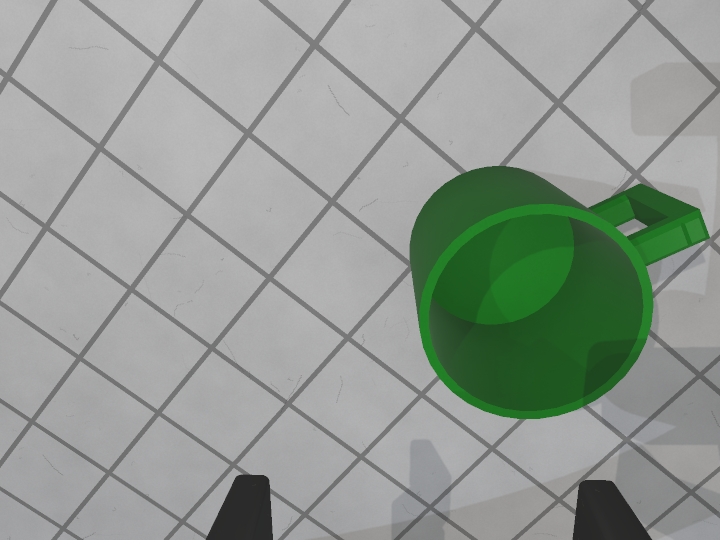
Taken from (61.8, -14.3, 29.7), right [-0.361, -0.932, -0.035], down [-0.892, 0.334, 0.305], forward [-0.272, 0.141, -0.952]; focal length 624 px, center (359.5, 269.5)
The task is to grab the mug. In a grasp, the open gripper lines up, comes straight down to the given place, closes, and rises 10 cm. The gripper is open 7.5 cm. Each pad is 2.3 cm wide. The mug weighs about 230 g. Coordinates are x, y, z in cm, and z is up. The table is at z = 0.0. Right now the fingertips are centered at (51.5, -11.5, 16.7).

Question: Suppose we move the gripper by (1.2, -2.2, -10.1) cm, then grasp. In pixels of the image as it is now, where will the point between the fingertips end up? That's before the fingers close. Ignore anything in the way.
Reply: (450, 300)

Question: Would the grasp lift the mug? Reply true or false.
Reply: true

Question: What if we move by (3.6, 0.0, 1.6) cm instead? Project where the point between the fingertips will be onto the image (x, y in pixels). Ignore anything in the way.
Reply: (368, 431)

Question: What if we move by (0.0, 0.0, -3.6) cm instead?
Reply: (413, 436)
